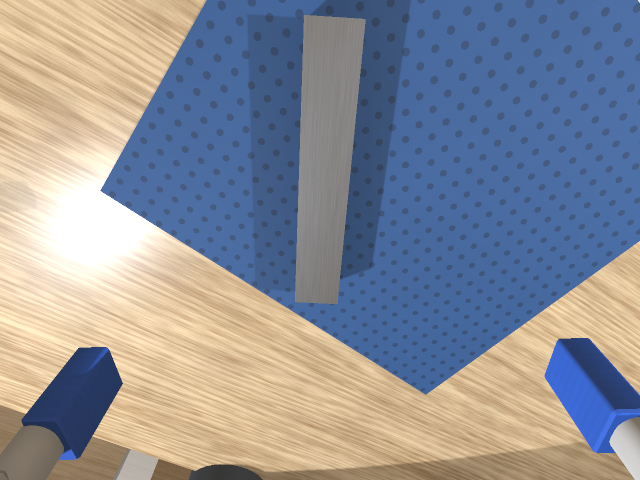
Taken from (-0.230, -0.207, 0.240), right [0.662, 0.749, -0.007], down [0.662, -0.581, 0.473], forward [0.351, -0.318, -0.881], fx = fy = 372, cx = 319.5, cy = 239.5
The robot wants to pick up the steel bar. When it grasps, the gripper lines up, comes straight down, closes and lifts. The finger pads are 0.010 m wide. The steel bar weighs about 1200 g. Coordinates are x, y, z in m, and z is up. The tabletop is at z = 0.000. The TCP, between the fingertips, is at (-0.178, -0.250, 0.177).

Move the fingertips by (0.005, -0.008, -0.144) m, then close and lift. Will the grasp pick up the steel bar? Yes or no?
No

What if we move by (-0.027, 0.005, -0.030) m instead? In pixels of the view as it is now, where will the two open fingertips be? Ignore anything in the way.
(97, 223) and (465, 214)

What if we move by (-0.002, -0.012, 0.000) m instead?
(83, 385) and (498, 378)

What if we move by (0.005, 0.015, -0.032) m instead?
(212, 270) and (547, 262)

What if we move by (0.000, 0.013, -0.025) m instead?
(185, 277) and (545, 269)

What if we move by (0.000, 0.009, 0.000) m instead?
(138, 347) and (585, 339)

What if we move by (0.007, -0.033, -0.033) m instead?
(124, 349) and (416, 343)

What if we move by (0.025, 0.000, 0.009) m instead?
(187, 449) and (616, 444)
